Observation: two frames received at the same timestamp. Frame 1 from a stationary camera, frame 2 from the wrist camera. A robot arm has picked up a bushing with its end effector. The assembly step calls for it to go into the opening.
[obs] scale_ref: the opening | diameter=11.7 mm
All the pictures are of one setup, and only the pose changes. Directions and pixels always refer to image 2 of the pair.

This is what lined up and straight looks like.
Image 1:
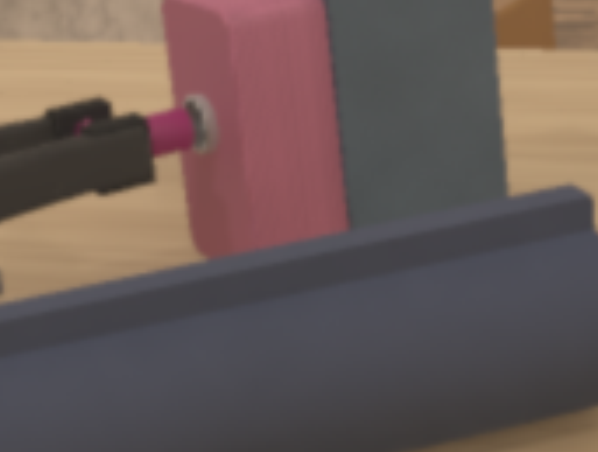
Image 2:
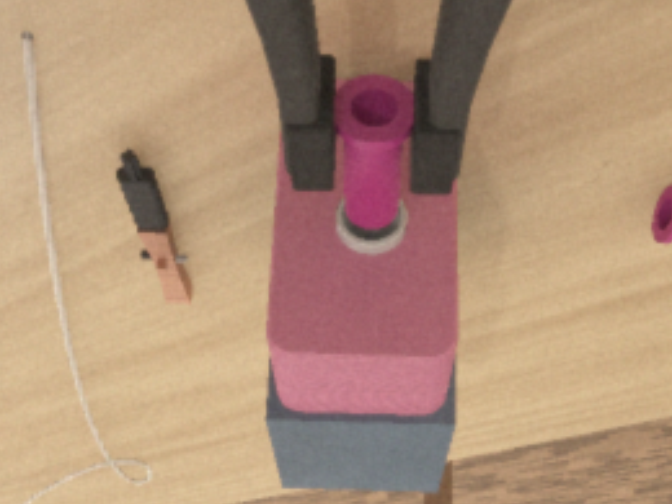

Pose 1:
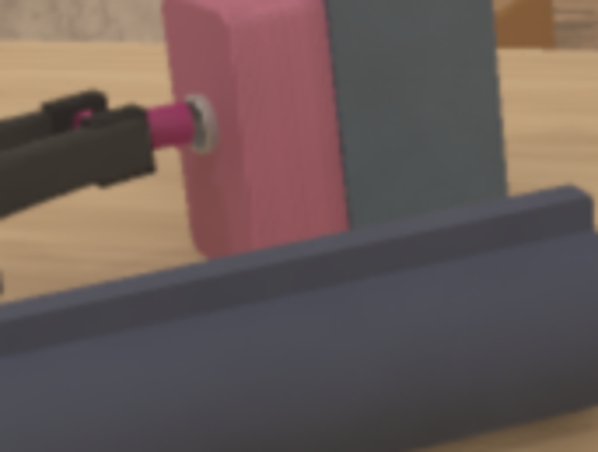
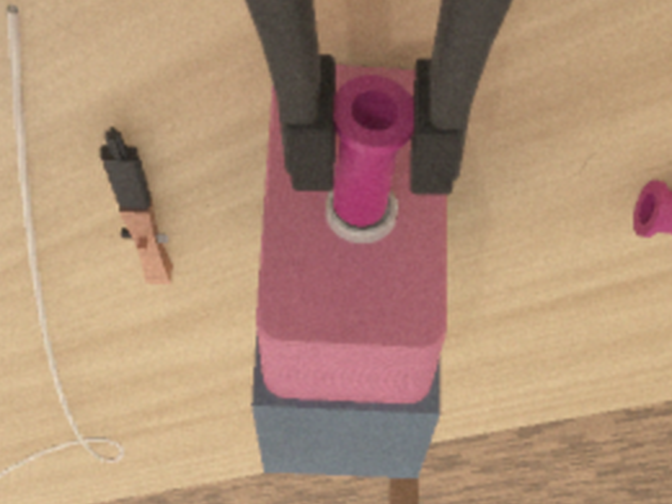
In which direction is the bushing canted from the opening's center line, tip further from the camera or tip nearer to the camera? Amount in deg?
further, 1°
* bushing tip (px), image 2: [359, 202]
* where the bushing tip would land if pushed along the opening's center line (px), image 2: [359, 210]
